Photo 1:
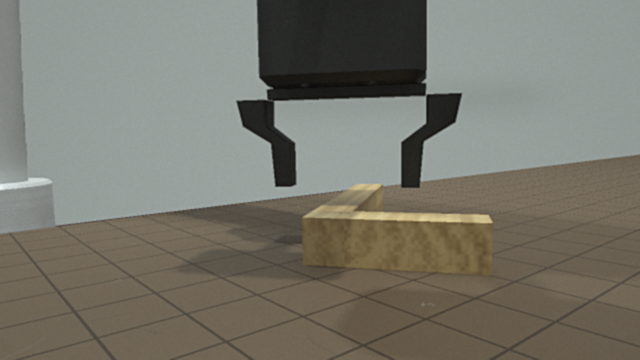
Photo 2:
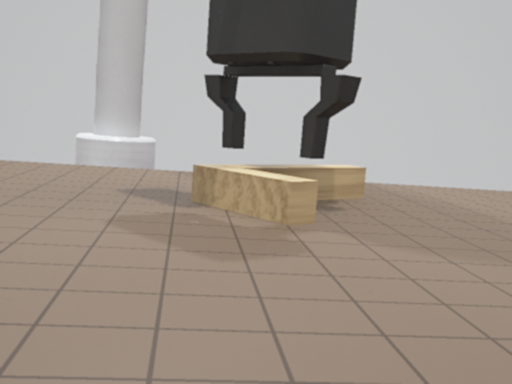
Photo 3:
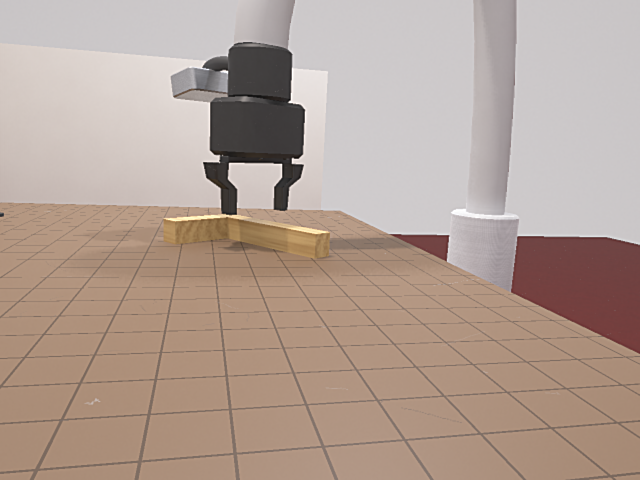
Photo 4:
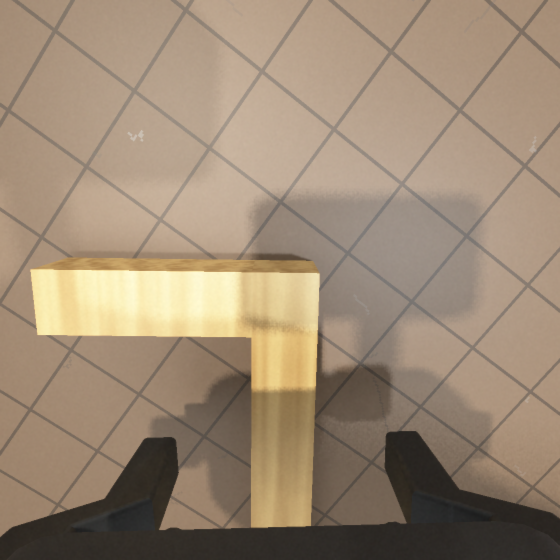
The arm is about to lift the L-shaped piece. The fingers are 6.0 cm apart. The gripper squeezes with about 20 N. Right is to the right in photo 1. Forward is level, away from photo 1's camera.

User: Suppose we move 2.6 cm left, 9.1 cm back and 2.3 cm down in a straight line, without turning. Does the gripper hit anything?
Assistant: Yes.
